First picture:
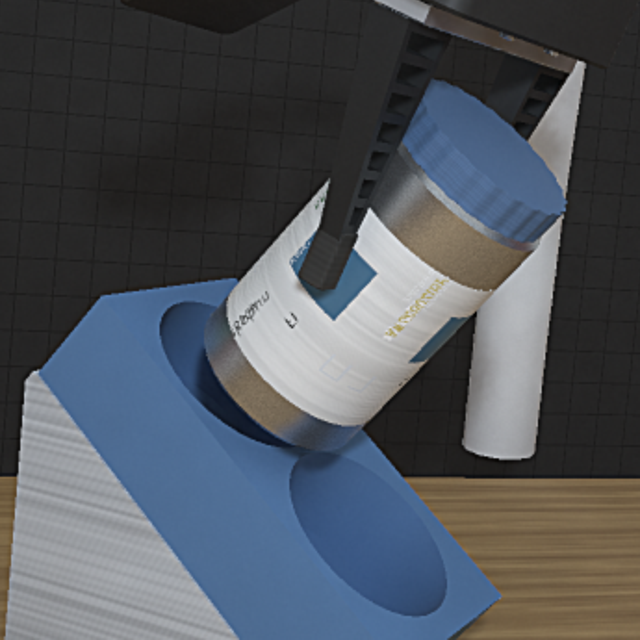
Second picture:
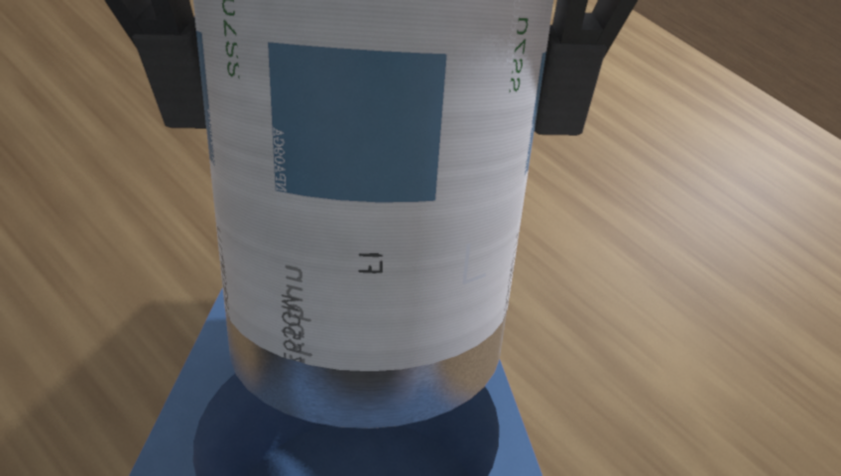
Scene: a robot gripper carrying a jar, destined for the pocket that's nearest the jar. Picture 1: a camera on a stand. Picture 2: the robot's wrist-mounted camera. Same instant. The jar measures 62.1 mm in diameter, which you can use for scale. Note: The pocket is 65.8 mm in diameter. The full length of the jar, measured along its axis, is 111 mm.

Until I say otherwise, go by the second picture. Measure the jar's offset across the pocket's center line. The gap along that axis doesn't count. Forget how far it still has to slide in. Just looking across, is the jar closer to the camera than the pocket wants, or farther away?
farther away
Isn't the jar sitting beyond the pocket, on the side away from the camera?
Yes
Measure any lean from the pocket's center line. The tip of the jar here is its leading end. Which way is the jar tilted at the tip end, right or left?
Left
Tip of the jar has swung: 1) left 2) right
1
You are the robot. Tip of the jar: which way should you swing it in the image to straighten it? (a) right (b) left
a
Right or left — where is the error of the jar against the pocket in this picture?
Right
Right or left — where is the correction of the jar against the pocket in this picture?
Left
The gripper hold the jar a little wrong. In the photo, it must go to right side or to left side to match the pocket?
Left side
